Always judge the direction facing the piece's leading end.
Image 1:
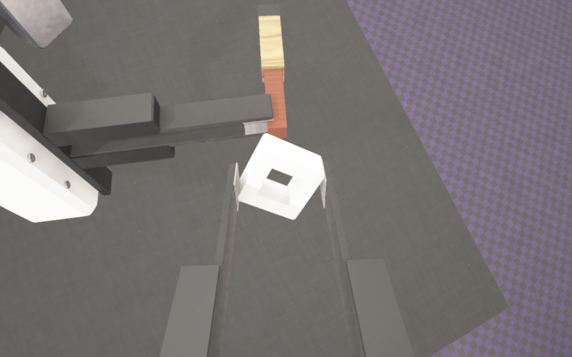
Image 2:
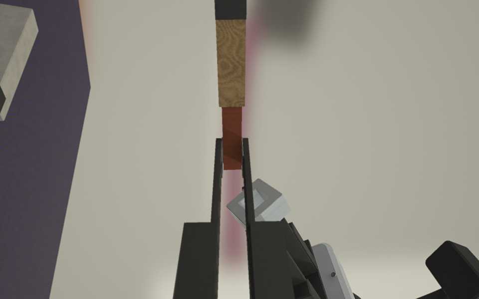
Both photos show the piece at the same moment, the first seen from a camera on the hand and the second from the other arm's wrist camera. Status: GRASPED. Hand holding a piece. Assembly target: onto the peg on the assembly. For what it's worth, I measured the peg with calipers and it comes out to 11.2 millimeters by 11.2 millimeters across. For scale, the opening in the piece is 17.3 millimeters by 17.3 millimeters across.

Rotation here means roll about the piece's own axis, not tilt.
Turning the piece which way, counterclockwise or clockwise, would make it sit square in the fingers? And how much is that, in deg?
clockwise, 28 degrees
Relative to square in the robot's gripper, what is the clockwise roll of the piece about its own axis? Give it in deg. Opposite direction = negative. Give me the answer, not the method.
-28
